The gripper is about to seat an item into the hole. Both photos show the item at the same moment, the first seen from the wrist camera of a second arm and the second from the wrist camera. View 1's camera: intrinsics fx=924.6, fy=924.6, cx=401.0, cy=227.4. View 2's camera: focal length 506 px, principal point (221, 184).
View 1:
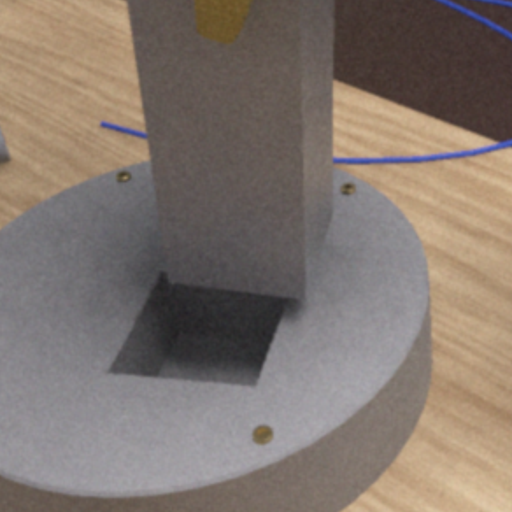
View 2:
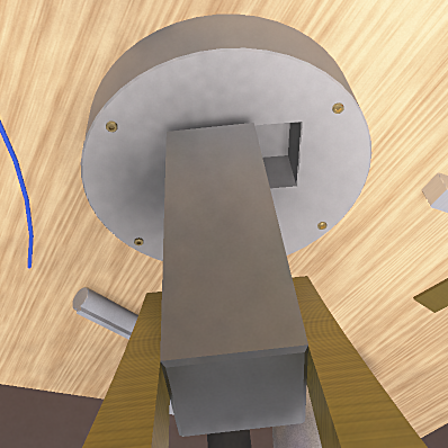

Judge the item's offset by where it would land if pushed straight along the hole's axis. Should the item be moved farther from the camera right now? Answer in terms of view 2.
Yes
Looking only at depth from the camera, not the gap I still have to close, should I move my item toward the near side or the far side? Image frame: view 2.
Toward the far side.
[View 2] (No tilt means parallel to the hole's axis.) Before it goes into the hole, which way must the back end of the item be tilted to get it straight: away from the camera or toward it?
The back end must be tilted 5.7° away from the camera.
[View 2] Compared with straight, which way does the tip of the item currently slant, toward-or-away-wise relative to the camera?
Away from the camera
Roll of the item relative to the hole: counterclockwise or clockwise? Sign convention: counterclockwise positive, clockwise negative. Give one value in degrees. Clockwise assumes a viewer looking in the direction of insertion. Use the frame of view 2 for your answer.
+1.5
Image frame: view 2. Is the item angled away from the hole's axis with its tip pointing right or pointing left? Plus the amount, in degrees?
left, 0.6 deg
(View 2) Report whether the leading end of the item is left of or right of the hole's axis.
left
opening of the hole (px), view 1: (205, 323)
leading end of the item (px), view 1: (255, 249)
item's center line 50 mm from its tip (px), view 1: (244, 94)
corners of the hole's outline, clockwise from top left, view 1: (161, 270), (294, 280), (254, 384), (106, 371)
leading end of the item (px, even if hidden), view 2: (213, 161)
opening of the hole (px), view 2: (257, 160)
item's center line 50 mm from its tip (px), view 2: (222, 238)
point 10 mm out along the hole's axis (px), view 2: (260, 174)
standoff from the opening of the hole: 9.6 mm
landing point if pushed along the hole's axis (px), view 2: (212, 148)
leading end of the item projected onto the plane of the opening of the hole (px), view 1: (260, 275)
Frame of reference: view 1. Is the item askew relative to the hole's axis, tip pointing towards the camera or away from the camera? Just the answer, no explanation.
away
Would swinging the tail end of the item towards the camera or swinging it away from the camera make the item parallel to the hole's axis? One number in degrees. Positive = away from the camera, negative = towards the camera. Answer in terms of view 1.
+2.5
